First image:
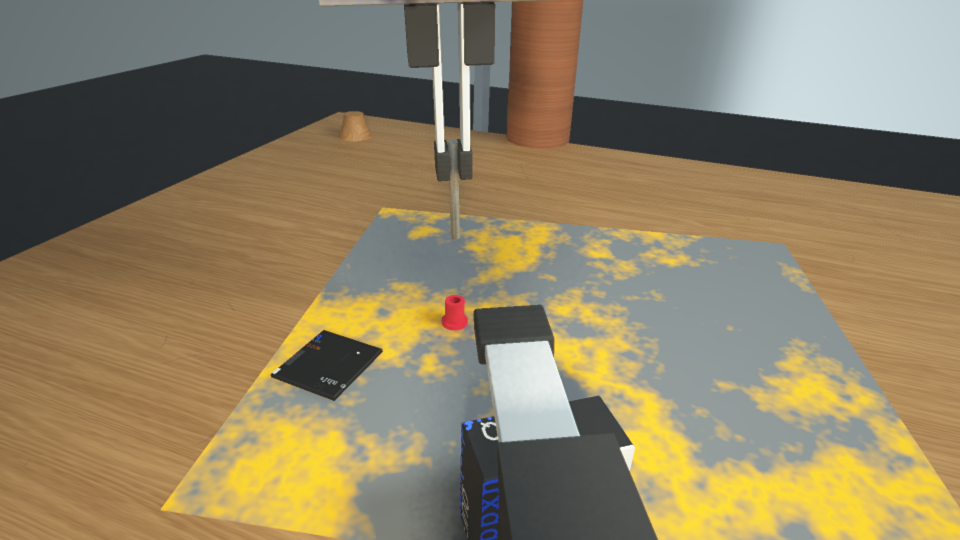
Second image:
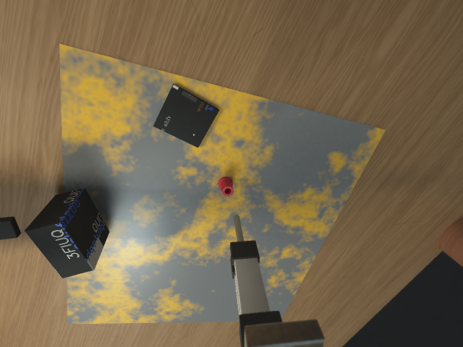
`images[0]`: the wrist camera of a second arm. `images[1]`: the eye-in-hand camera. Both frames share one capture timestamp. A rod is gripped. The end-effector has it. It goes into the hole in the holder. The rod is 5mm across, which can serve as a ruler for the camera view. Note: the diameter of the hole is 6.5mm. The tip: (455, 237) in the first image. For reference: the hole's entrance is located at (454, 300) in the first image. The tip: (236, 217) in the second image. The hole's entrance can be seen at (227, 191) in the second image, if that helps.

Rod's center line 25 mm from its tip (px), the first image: (454, 196)
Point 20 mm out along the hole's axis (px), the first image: (455, 270)
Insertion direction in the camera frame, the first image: [-0.03, 0.87, 0.49]
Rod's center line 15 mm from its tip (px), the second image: (238, 229)
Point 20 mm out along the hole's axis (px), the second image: (231, 203)
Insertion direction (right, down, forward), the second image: [-0.17, -0.46, 0.87]
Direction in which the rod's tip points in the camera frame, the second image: [-0.08, -0.43, 0.90]
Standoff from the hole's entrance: 40 mm
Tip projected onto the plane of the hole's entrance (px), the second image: (228, 191)
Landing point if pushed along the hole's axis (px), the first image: (454, 299)

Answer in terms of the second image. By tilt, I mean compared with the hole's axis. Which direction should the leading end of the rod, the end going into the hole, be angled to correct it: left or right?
left

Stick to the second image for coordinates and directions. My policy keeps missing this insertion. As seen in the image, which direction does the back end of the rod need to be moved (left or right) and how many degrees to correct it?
Right, 5 degrees

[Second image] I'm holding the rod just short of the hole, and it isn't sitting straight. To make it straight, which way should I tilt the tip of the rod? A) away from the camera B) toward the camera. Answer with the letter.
B

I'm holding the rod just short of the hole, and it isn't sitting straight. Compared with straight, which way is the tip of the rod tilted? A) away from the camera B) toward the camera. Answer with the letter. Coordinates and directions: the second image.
A
